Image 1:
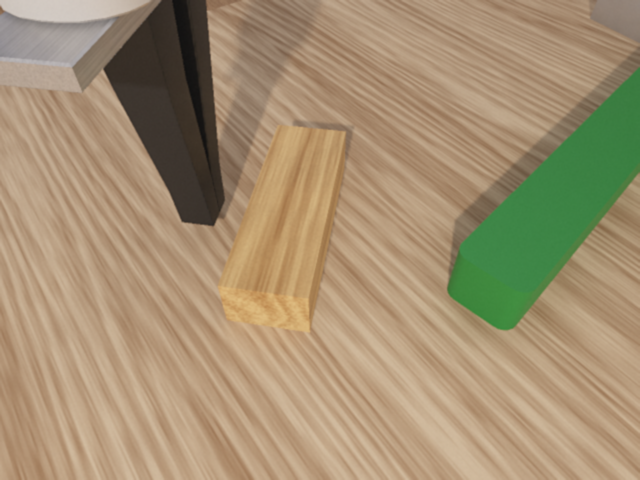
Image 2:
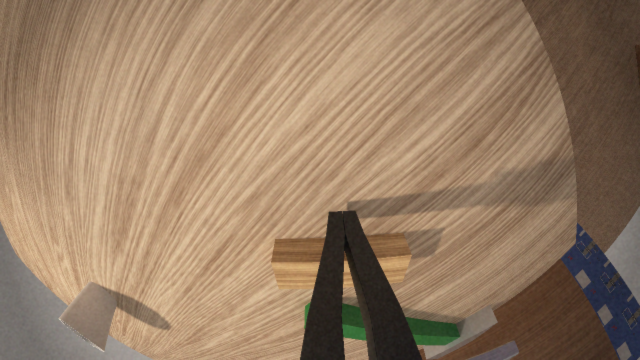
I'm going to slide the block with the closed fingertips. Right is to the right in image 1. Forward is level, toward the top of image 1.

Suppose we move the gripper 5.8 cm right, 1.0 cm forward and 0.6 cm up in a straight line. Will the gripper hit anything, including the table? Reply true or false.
true
